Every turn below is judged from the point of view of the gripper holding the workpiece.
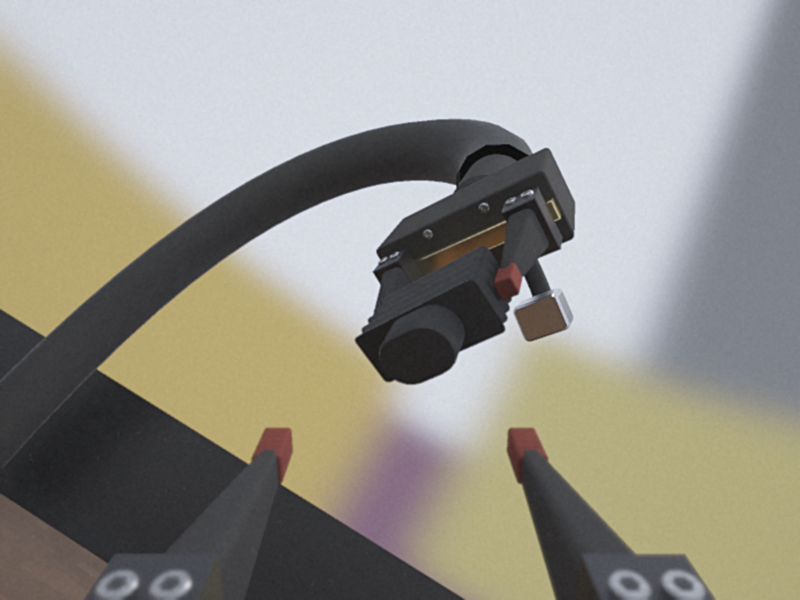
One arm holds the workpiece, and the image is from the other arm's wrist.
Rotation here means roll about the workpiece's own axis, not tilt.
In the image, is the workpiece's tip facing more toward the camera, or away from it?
toward
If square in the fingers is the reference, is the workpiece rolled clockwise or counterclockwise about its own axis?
clockwise
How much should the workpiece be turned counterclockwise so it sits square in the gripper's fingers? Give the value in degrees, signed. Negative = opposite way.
4.5
